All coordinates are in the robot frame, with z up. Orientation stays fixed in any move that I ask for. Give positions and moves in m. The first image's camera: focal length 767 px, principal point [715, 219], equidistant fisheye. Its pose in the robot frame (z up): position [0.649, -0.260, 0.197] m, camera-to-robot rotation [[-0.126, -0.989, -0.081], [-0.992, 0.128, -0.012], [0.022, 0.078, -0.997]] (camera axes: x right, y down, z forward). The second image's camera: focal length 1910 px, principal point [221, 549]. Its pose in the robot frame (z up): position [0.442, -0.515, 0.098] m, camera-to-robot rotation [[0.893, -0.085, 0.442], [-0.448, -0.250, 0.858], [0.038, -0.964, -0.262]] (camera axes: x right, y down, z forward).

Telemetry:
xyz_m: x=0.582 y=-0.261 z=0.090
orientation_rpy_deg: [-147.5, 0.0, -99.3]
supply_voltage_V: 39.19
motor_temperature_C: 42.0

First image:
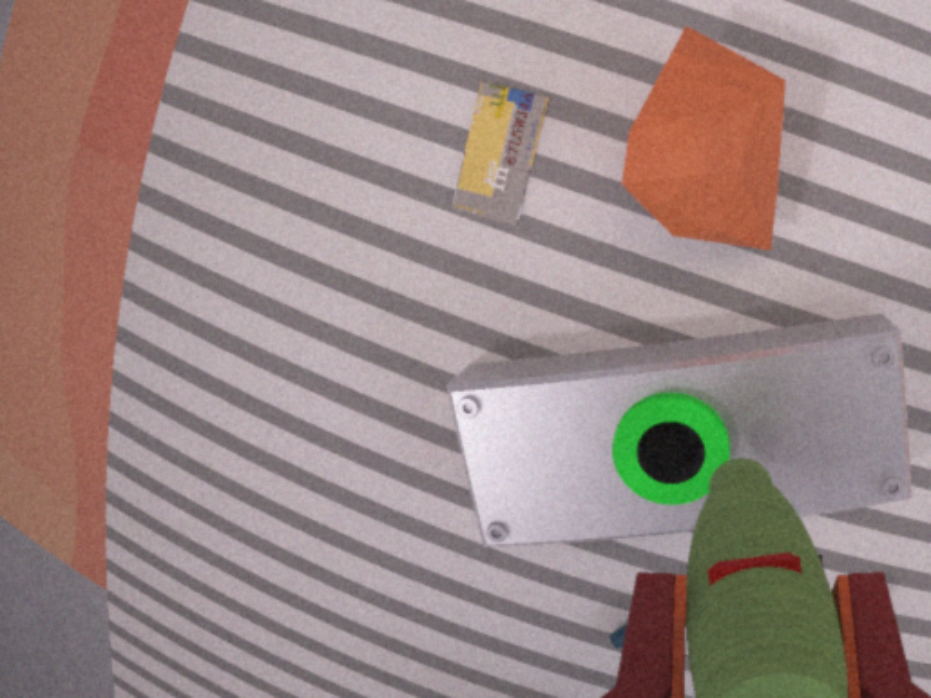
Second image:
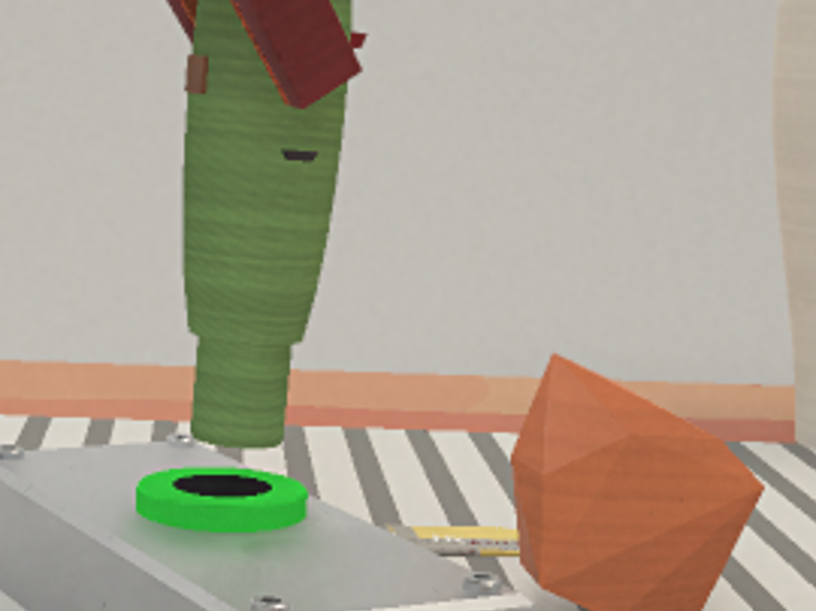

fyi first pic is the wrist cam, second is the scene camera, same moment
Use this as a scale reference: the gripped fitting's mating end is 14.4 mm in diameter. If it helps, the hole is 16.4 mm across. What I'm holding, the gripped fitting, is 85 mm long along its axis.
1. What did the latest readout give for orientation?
[-147.5, 0.0, -99.3]

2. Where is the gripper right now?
x=0.582 y=-0.261 z=0.090
